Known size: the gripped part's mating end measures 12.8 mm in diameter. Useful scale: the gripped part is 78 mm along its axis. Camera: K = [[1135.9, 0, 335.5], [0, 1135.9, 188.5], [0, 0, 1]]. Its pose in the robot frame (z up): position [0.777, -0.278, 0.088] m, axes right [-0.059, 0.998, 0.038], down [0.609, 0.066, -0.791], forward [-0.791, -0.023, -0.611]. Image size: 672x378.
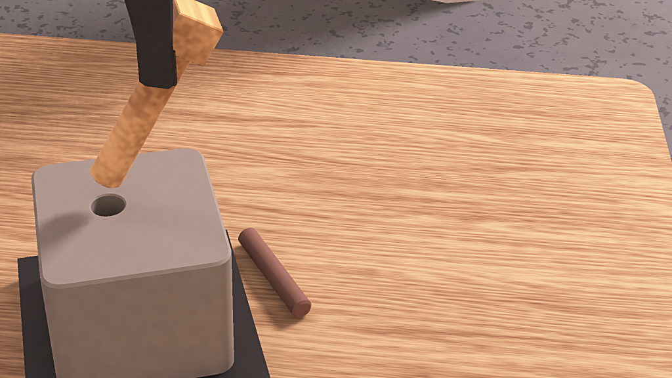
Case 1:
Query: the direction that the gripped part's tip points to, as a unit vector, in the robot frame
[0.18, -0.46, -0.87]
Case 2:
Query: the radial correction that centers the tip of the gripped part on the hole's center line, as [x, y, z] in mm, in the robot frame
[-0.1, 0.1, 0.0]
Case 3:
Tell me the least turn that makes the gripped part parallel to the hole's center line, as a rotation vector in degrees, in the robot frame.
[28, 11, 0]
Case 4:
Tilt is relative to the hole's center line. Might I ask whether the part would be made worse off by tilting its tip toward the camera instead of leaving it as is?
Yes
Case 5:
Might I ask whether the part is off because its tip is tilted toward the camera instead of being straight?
Yes
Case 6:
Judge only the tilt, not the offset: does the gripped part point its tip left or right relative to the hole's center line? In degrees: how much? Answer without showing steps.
30° left
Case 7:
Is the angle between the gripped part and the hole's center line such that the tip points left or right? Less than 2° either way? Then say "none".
left
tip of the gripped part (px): (104, 179)
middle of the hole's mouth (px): (107, 204)
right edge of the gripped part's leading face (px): (117, 183)
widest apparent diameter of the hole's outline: 34 px
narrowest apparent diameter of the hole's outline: 21 px
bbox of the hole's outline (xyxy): [90, 194, 124, 215]
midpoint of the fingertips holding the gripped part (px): (168, 68)
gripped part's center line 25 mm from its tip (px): (133, 127)
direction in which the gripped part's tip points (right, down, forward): [-0.51, 0.77, 0.40]
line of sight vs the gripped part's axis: 61°
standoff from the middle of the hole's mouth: 12.6 mm
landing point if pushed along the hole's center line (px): (107, 205)
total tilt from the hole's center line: 30°
